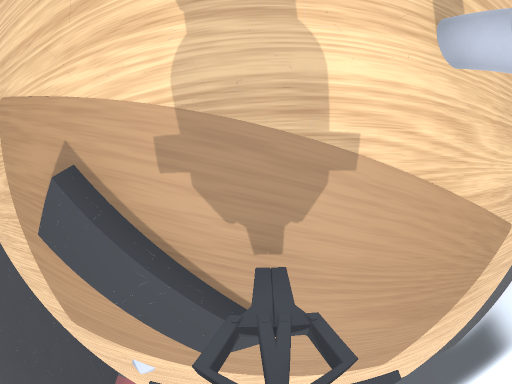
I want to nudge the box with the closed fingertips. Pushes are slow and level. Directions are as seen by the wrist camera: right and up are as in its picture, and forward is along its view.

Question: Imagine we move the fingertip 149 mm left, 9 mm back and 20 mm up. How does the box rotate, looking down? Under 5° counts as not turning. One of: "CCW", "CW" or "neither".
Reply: CCW

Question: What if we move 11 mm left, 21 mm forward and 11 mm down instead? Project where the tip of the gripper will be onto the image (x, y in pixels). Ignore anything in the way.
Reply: (254, 277)

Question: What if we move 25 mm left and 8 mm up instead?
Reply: (233, 263)

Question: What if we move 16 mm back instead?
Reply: (272, 283)

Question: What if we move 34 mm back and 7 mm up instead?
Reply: (275, 285)
